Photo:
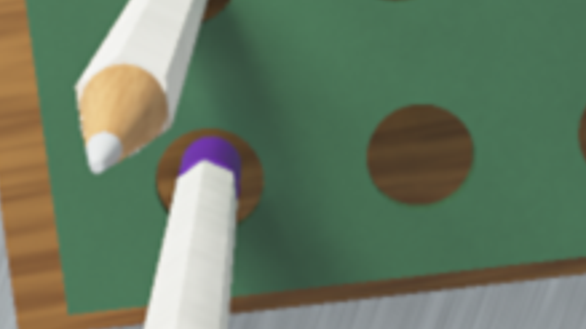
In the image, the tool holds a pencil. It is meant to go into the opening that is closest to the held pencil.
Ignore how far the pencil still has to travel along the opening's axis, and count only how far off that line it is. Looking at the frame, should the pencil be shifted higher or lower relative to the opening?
Lower

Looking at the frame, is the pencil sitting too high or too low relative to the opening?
Too high
